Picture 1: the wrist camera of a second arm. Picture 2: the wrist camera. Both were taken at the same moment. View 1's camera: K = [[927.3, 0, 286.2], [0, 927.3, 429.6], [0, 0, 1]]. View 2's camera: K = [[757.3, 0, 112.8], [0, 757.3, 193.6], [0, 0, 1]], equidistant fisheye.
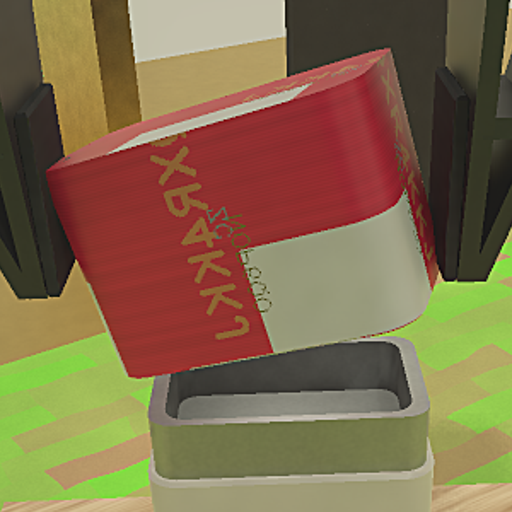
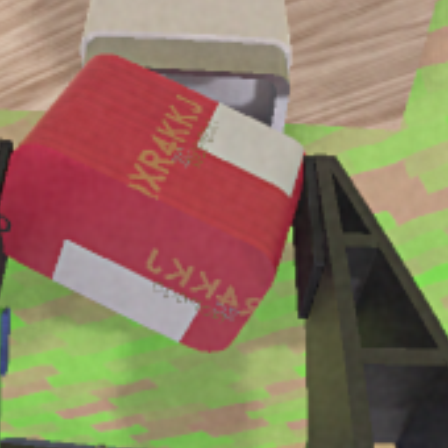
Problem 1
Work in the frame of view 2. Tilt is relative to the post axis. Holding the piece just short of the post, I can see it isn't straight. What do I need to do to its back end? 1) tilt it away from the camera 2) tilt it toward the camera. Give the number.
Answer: 1

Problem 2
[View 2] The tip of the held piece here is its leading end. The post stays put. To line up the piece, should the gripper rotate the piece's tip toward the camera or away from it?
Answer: Rotate the tip 8° toward the camera.

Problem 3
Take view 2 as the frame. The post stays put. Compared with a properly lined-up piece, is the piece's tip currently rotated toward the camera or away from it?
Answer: The tip is rotated 8° away from the camera.

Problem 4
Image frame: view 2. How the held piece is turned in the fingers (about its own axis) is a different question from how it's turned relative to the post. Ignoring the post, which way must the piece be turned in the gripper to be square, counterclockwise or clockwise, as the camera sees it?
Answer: It must be turned counterclockwise in the gripper.

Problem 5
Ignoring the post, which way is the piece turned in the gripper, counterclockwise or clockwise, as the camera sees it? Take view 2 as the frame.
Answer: It's turned clockwise in the gripper.

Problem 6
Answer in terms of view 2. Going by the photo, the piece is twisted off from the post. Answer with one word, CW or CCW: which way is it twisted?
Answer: CW

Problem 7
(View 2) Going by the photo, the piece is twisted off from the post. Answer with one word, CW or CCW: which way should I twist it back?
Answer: CCW

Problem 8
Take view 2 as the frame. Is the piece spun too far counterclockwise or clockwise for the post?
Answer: Clockwise

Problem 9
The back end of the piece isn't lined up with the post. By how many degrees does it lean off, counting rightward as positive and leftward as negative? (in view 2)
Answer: -15°

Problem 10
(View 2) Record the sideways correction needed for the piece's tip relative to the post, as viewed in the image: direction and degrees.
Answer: Left, 15°

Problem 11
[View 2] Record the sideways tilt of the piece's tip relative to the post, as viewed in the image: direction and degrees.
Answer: Right, 15°
